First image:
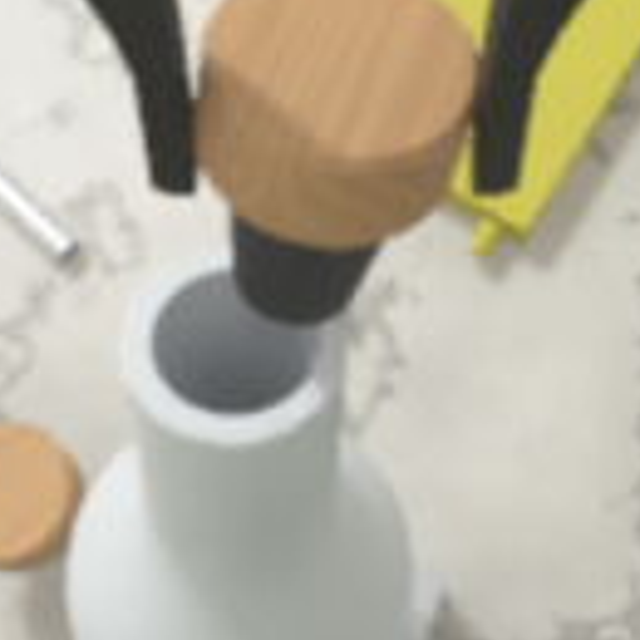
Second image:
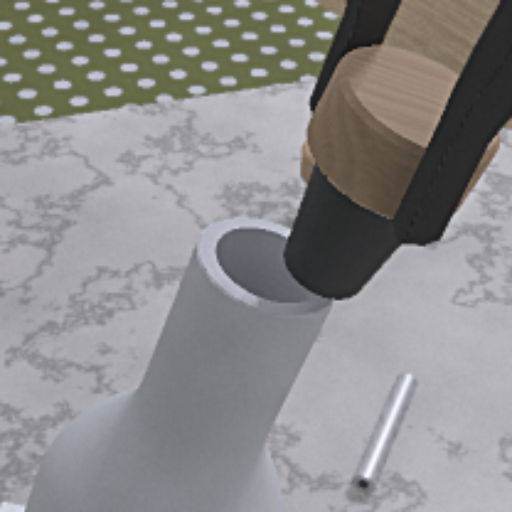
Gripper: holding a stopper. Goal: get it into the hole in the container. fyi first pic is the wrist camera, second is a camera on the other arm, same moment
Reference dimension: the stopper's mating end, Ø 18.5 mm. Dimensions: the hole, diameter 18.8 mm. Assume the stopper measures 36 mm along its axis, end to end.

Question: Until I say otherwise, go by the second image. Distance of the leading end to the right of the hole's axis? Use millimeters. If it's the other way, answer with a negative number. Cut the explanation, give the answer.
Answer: 8.3

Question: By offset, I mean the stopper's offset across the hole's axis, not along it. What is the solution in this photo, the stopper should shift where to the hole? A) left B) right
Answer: A

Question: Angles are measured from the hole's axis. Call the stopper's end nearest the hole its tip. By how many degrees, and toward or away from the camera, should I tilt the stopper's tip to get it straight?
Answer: 5 degrees, toward the camera.

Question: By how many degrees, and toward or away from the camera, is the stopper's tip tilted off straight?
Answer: 5 degrees, away from the camera.

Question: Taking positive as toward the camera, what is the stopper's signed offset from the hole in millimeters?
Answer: +1.8 mm

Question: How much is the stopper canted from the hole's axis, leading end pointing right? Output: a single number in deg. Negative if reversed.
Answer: -4
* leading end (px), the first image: (296, 270)
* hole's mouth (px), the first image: (235, 339)
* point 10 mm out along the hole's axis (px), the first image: (234, 289)
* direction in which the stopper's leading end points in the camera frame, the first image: [-0.14, 0.63, 0.77]
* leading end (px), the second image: (323, 266)
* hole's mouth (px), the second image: (269, 263)
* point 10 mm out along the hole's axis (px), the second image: (289, 218)
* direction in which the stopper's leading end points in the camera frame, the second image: [-0.38, 0.71, 0.60]
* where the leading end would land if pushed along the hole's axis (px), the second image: (312, 290)
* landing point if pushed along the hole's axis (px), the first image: (295, 297)

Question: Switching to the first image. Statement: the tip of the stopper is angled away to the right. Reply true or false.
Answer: false
